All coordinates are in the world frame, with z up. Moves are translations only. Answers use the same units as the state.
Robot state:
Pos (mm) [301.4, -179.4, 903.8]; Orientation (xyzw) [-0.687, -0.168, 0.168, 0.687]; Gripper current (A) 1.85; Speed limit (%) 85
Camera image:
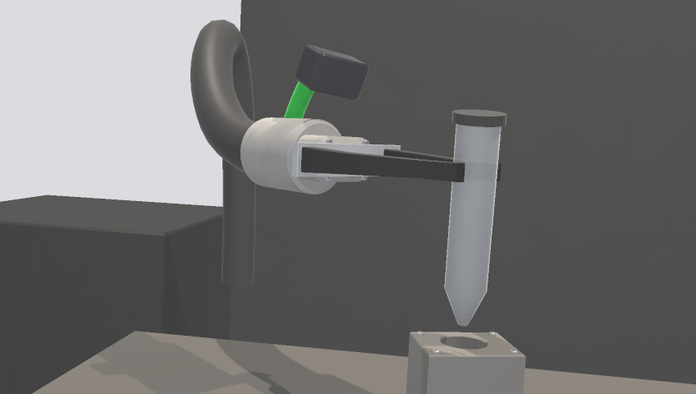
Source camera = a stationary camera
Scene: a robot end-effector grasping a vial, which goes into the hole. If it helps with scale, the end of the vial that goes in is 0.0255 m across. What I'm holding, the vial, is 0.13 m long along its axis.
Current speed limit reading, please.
85%
